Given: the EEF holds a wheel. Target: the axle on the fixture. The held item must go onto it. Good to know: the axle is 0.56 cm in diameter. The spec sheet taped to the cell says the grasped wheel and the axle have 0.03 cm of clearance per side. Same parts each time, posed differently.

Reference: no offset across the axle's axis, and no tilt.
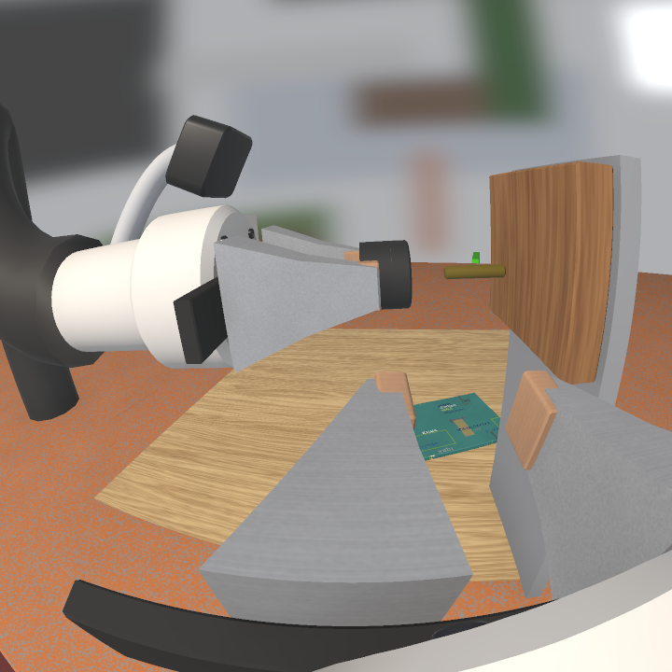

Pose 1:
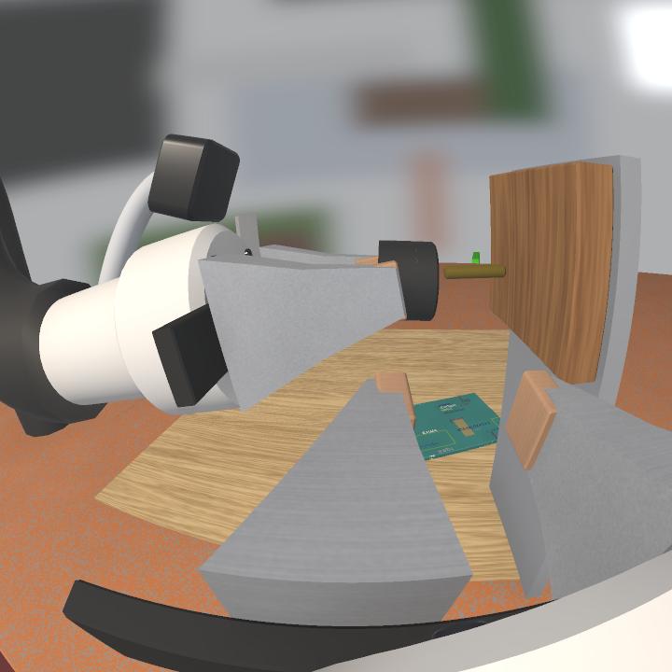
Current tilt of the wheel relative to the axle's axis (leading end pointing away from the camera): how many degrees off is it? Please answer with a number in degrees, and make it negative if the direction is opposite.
1
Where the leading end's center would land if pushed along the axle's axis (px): (455, 280)
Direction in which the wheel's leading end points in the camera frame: [1.00, 0.02, -0.06]
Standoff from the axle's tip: 9 mm

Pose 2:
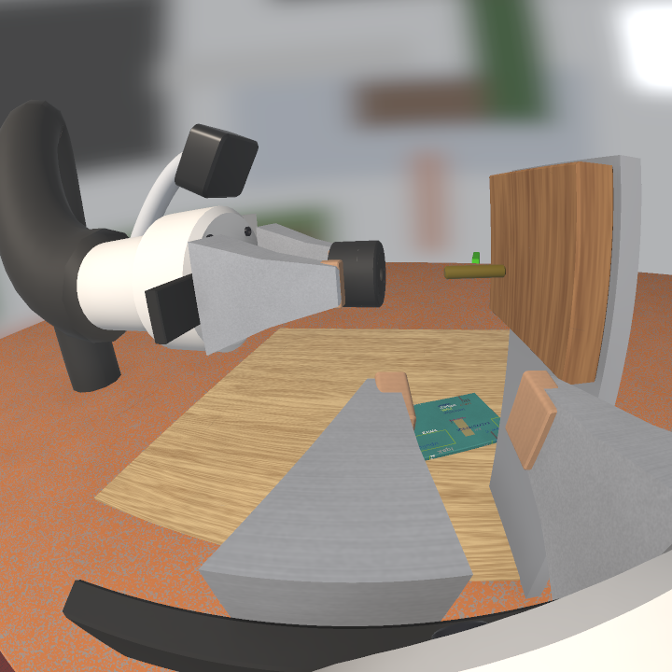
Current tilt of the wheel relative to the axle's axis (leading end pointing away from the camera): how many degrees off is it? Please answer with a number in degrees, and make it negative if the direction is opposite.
-10
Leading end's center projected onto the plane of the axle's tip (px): (443, 271)
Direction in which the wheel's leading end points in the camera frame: [0.97, 0.02, -0.25]
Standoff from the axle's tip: 26 mm
